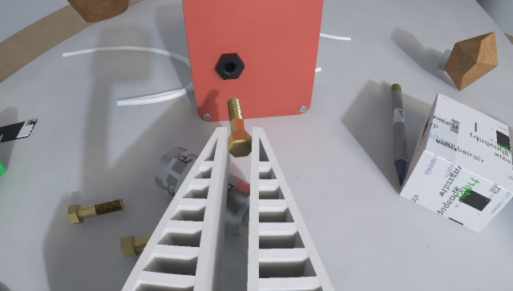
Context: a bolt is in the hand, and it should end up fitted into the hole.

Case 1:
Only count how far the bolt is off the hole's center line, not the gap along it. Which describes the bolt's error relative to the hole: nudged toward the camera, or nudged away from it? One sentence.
It's nudged away from the camera.

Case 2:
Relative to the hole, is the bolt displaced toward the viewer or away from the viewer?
Away from the viewer

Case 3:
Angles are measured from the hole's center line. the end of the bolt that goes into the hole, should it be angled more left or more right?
right

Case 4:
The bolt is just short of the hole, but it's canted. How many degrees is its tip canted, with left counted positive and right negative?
+1.8°

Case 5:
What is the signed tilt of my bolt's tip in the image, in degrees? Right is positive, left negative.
-1.8°
